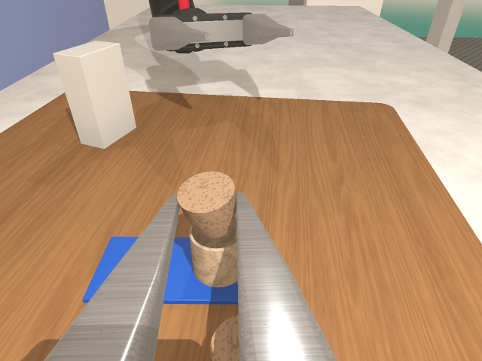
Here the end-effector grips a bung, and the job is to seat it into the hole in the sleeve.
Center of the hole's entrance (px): (217, 229)
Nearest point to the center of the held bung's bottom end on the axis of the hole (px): (217, 223)

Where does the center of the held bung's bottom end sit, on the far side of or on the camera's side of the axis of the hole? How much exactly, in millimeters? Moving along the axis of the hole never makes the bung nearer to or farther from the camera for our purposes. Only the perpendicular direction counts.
Far side, 0.7 mm

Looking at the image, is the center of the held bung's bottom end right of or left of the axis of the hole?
Left
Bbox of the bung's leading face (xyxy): [195, 207, 234, 238]
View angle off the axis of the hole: 46.6°

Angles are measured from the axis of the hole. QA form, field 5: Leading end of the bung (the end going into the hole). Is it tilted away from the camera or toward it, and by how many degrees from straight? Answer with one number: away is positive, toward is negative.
6.7°

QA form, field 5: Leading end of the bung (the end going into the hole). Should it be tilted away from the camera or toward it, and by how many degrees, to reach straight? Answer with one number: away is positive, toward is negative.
-6.7°
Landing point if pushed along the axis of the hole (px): (215, 228)
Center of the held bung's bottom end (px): (214, 222)
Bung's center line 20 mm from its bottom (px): (207, 196)

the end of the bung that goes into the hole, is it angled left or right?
right

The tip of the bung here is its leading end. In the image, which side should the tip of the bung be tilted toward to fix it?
Left
